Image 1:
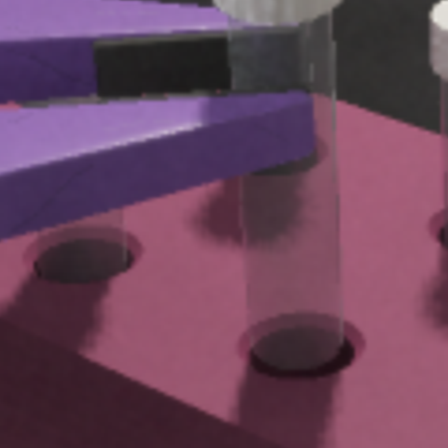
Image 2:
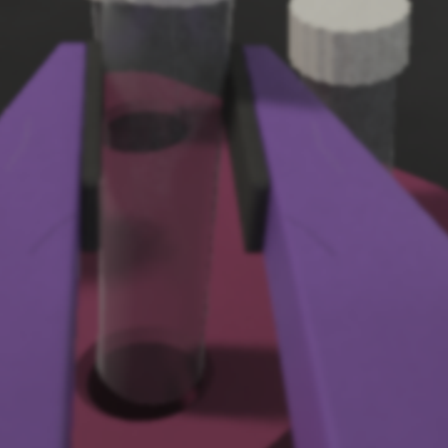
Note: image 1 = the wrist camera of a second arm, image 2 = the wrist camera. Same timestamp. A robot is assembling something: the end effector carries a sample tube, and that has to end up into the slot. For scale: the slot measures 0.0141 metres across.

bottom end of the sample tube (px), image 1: (297,344)
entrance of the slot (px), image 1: (301,345)
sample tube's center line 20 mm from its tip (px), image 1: (290,218)
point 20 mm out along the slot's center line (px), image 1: (295,211)
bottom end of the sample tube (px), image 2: (150,370)
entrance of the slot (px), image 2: (143,372)
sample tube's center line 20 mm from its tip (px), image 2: (156,240)
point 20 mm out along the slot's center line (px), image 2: (130,242)
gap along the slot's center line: 1 mm
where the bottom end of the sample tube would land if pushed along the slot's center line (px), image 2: (150,375)
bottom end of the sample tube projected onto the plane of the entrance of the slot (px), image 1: (297,348)

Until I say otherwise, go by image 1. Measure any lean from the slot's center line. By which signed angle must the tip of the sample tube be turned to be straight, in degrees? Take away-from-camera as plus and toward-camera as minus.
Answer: -6°

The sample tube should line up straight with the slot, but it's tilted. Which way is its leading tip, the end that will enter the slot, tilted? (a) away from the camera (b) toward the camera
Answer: a

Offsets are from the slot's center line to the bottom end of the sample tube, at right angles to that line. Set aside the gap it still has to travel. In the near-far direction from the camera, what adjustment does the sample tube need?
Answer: Move it farther from the camera.

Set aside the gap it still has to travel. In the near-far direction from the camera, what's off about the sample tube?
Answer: It's too near the camera.
